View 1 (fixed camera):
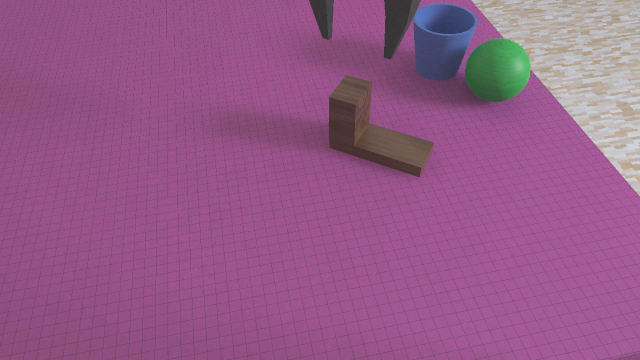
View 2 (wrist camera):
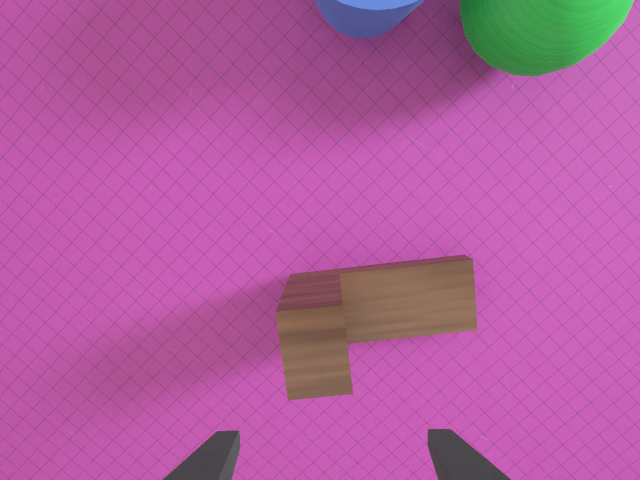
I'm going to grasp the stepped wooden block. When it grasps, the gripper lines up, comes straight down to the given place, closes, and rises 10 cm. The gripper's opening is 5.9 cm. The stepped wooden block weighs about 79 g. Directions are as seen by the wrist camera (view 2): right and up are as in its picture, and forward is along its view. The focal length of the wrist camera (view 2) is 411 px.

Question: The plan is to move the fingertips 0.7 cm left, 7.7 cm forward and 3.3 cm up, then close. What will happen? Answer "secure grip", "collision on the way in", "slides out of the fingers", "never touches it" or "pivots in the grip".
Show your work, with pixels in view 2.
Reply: Open fingertips: [256, 299] and [373, 297]
Their height above the table: 4.2 cm
Way in: clear.
The fingers overlap it by 2.8 cm from their tips.
Width at the pads: 2.9 cm
Once gripped, the pads press on it head-on.
Weight: about 79 g
Center of mass: [350, 315], 2.7 cm horizontally from the middle of where it's gripped
The pads can hold that.
Answer: secure grip

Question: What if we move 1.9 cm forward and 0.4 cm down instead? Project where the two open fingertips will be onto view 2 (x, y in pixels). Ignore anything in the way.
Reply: [249, 423] and [412, 421]

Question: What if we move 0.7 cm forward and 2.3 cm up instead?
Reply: [244, 358] and [421, 356]

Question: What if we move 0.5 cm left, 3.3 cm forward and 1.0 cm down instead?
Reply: [243, 423] and [392, 422]
